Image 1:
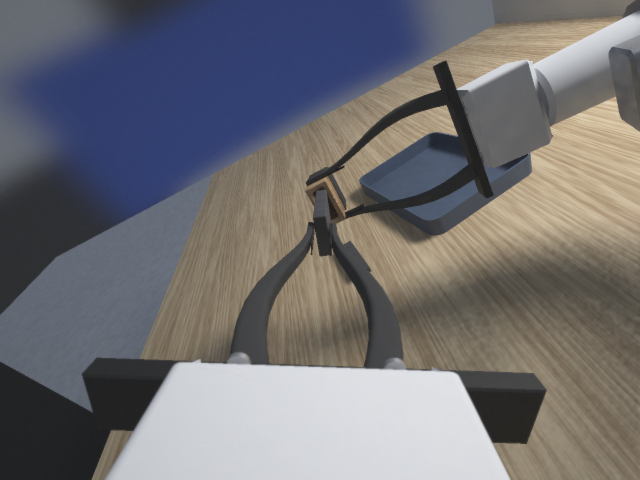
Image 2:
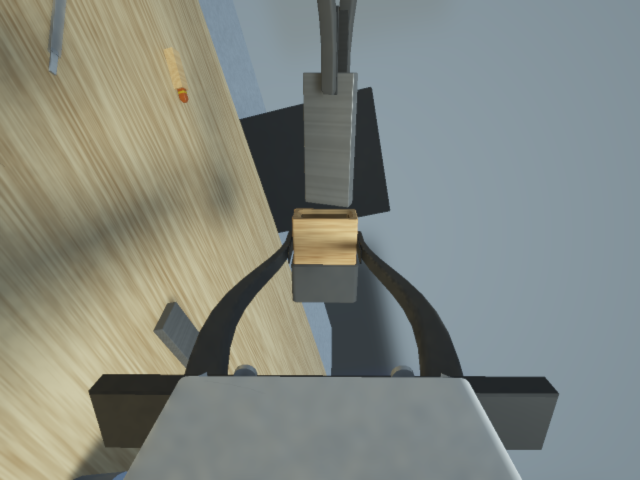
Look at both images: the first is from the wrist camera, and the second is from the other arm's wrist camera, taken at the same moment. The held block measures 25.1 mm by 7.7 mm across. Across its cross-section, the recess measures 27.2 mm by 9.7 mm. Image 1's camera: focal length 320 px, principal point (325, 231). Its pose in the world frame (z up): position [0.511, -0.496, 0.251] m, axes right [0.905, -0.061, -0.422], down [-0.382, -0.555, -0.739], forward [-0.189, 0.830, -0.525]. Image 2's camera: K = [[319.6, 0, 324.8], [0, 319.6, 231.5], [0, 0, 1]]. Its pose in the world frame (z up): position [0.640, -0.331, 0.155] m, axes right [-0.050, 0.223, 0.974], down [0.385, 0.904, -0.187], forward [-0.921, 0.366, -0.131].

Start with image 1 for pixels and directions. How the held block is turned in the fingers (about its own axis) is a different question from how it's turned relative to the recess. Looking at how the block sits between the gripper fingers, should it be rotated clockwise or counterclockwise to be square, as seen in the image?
Clockwise

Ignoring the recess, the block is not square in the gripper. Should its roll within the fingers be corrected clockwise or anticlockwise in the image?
Clockwise

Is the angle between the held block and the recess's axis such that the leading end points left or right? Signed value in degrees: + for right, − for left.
-2

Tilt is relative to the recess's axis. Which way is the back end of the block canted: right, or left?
It's canted right.

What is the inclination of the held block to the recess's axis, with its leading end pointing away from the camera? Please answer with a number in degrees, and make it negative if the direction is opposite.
1

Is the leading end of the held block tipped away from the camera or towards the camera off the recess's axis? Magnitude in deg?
1° away

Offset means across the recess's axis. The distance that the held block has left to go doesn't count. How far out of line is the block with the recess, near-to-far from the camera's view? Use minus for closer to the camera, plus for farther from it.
-1 mm

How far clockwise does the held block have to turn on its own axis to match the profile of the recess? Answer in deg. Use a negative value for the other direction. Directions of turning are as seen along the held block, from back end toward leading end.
-19

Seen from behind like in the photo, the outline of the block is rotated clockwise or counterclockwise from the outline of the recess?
clockwise
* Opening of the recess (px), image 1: (325, 205)
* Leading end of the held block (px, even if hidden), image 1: (323, 205)
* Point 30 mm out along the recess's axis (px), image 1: (324, 217)
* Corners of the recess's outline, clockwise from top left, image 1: (312, 193), (323, 187), (339, 217), (328, 222)
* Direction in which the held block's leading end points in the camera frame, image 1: [0.00, -0.35, 0.94]
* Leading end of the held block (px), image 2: (328, 202)
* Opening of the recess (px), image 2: (325, 213)
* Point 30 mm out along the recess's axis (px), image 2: (325, 159)
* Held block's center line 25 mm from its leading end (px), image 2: (329, 157)
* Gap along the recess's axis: 6 mm
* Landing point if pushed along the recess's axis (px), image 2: (328, 213)
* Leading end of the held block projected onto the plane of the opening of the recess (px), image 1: (324, 203)

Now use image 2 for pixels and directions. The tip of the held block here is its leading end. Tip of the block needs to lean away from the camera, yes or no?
No
